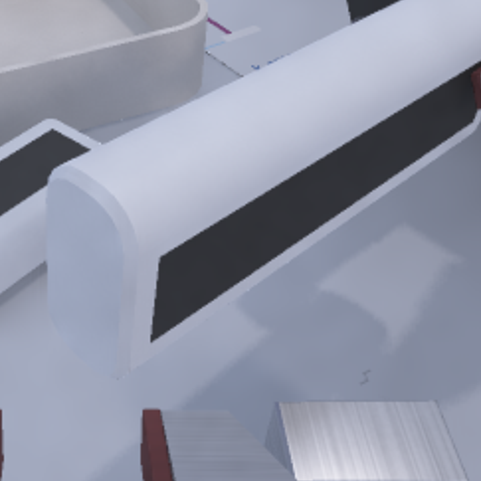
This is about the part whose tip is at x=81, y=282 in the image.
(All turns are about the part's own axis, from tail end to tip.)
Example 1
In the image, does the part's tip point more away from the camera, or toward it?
toward
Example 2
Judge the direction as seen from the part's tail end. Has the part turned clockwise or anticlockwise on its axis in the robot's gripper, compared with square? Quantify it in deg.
anticlockwise, 28 deg
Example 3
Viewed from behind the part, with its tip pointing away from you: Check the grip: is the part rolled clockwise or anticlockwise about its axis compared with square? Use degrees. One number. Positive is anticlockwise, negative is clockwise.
28
